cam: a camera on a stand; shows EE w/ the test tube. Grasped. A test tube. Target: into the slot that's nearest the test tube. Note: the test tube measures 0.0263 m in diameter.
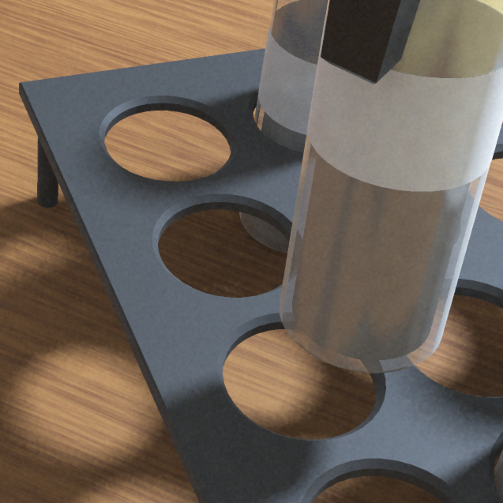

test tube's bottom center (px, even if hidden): (359, 321)
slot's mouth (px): (301, 373)
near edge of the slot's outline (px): (285, 431)
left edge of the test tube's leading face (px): (287, 305)
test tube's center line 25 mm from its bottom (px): (386, 195)
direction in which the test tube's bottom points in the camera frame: [-0.05, 0.77, 0.63]
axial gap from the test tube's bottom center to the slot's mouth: 1.82 cm
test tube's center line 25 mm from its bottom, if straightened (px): (392, 204)
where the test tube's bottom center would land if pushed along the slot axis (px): (339, 393)
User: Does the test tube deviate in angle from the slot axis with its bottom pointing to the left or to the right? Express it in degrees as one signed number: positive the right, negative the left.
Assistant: 2
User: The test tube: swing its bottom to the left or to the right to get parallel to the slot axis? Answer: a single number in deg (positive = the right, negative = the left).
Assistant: -2
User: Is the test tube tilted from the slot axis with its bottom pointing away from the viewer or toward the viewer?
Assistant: toward
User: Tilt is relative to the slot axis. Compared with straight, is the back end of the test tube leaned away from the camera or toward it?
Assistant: Away from the camera
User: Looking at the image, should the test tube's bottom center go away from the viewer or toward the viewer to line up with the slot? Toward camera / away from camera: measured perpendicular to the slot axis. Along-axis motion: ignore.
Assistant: away
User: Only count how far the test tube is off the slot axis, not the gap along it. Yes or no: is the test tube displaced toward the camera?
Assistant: Yes
